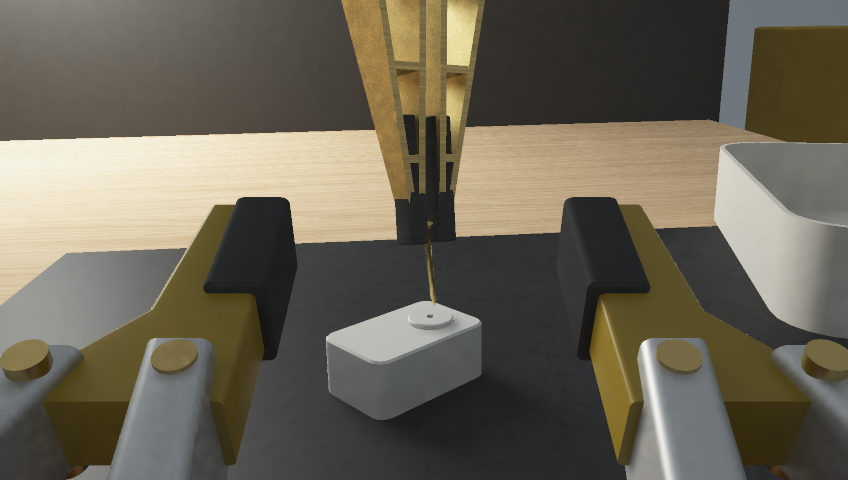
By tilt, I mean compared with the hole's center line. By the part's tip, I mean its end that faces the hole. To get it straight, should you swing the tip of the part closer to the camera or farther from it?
closer
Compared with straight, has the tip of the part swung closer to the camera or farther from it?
farther
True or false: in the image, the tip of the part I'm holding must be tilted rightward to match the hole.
False
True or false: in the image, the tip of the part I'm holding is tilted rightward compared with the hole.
True
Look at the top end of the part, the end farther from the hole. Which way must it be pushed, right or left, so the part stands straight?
Right
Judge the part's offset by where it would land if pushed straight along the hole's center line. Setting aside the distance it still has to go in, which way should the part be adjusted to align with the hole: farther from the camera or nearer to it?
Farther
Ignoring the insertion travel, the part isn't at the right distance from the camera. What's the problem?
It's too close to the camera.
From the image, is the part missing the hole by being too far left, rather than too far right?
No
